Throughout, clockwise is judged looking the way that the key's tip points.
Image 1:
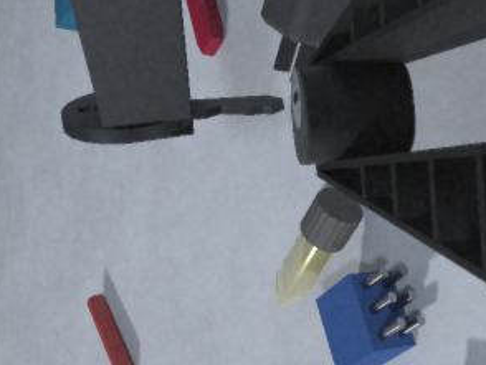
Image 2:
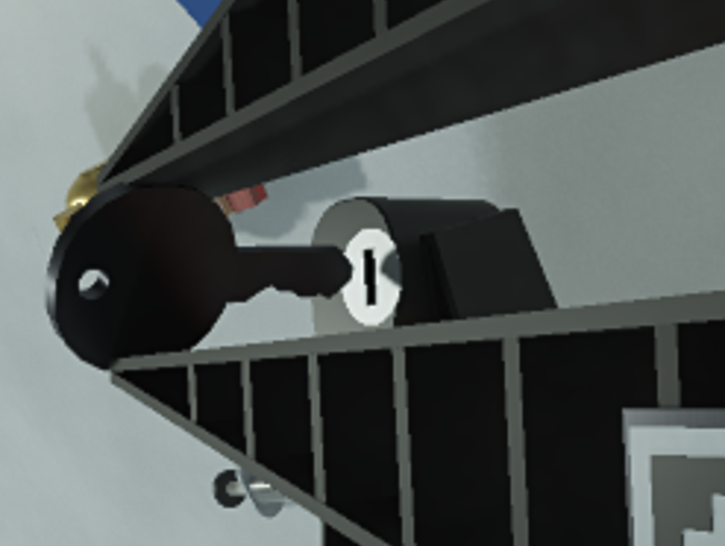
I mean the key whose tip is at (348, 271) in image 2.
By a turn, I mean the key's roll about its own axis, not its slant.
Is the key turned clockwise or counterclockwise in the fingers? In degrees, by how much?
29.8° clockwise
